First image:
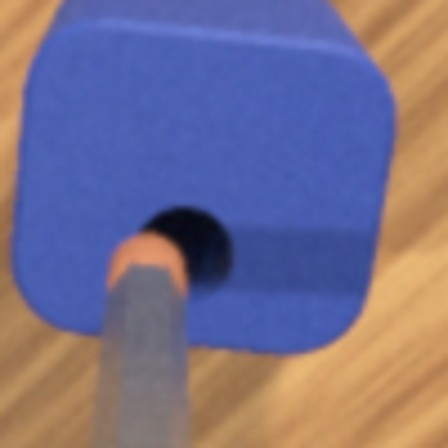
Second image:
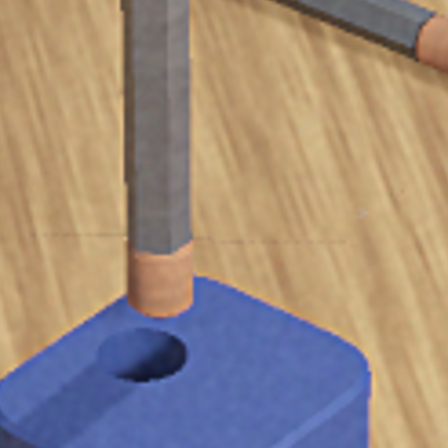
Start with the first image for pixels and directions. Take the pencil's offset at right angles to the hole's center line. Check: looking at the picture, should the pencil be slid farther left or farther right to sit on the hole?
Farther right
